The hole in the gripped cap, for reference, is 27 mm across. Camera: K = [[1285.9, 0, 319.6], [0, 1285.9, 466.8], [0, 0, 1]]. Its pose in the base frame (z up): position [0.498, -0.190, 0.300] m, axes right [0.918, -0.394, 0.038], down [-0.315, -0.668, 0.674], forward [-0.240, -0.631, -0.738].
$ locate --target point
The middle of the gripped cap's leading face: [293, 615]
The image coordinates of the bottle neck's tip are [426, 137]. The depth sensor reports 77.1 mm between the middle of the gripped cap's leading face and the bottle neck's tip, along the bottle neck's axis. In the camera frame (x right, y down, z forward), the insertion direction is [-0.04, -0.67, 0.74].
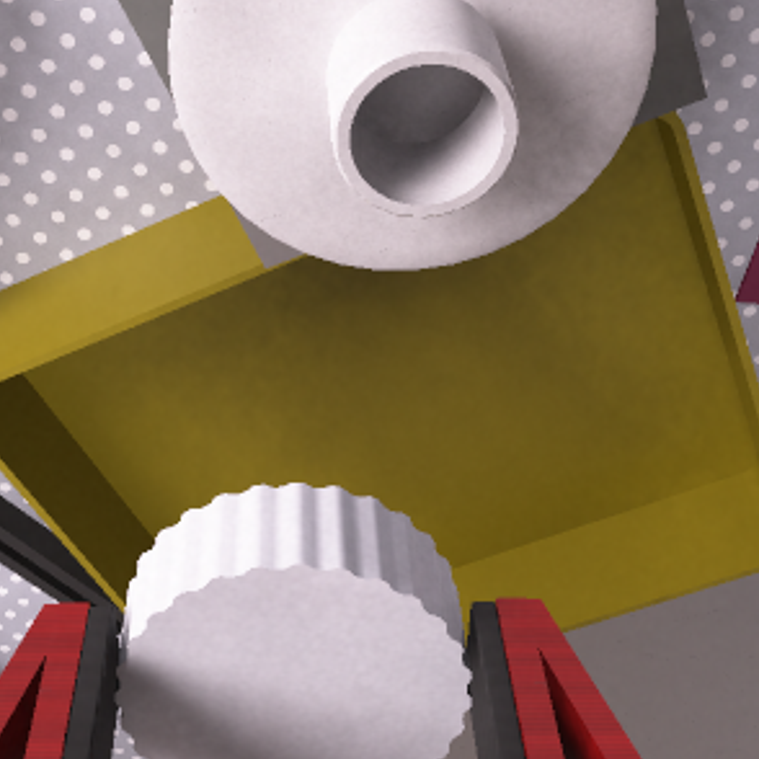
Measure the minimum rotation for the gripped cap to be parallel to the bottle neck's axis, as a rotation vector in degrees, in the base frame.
[6, -2, 0]
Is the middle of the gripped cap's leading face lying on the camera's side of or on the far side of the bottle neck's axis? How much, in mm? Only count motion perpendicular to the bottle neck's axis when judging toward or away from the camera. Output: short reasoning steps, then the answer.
Leading end at [293, 615], bottle neck at [426, 137]
Gap along the axis ≈ 77.1 mm
Pushed straight on, it lands at [280, 201]
Its miss has a component of 45.2 px away from the camera
Scale that way ≈ 6.41 px/mm
Offset = 45.2 / 6.41 = 7.1 mm
Answer: far side, 7.1 mm
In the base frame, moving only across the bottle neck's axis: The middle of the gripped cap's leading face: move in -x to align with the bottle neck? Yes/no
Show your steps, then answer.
Move right ≈ 21.1 mm, along [0.96, -0.28, 0.00]
Move away from the camera ≈ -7.0 mm, along [-0.28, -0.96, 0.00]
x: 21.1 × 0.96 + -7.0 × -0.28 = 22.2 mm
Answer: no
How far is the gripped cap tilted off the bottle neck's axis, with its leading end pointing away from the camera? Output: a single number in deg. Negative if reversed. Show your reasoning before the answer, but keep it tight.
If it were straight, the gripped cap would be seen about 49° from end-on
It's seen about 43° from end-on
Its tail end leans 49 - 43 = 6° towards the camera, so its leading end points away from the camera
Answer: 6
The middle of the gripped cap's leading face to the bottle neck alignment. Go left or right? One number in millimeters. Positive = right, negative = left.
21.1
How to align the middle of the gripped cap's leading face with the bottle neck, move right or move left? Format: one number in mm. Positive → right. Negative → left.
21.1
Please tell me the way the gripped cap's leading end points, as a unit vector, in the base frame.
[-0.03, -0.11, -0.99]
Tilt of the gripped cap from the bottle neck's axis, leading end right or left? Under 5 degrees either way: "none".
none
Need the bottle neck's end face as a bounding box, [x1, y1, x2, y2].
[336, 51, 517, 216]
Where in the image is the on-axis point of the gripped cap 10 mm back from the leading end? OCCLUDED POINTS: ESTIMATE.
[293, 690]
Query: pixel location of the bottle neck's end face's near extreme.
[421, 51]
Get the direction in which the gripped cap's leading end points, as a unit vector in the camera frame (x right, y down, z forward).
[-0.02, -0.59, 0.81]
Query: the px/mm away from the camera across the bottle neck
6.6
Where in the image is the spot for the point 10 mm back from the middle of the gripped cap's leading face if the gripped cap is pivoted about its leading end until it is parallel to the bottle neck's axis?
[295, 698]
